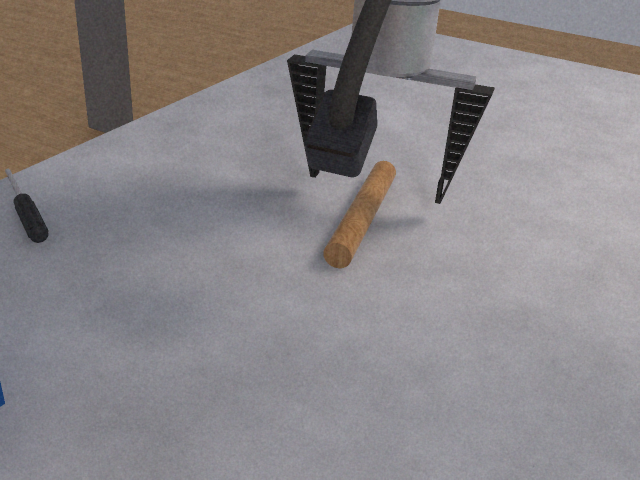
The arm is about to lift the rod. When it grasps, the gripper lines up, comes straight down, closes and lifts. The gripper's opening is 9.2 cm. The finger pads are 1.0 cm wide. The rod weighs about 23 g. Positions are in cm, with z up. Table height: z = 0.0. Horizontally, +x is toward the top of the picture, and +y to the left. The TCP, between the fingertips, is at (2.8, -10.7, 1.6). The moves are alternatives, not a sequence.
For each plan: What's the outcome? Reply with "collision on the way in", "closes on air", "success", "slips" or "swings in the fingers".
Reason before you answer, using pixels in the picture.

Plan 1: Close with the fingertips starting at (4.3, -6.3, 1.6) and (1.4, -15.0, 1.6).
Open fingertips: (317, 175) and (436, 200)
Their height above the table: 1.6 cm
Way in: clear.
The fingers overlap it by 0.3 cm from their tips.
They meet a corner or a slope.
That's too steep for friction to hold.
Answer: slips

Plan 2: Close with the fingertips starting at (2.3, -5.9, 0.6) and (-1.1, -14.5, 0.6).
Open fingertips: (311, 200) and (430, 229)
Their height above the table: 0.6 cm
Way in: clear.
The fingers overlap it by 1.4 cm from their tips.
Width at the pads: 1.9 cm
Once gripped, the pads press on it head-on.
Weight: about 23 g
Center of mass: (363, 209), 0.2 cm horizontally from the middle of where it's gripped
The pads can hold that.
Answer: success

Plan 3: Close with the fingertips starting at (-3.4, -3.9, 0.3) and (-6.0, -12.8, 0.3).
Open fingertips: (280, 241) and (413, 269)
Their height above the table: 0.3 cm
Way in: clear.
The fingers overlap it by 1.6 cm from their tips.
Width at the pads: 1.8 cm
Once gripped, the pads press on it head-on.
Weight: about 23 g
Center of mass: (363, 209), 5.5 cm horizontally from the middle of where it's gripped
The pads can hold that.
Answer: success
